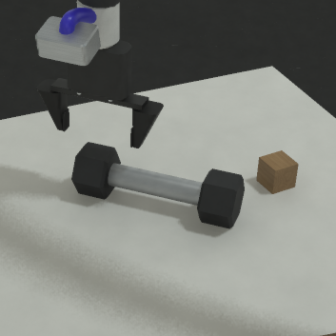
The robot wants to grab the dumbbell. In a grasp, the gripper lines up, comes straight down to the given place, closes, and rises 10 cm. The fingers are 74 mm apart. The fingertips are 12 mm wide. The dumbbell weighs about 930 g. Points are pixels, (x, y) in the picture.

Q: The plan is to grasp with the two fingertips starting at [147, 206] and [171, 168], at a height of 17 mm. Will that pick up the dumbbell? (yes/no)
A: yes
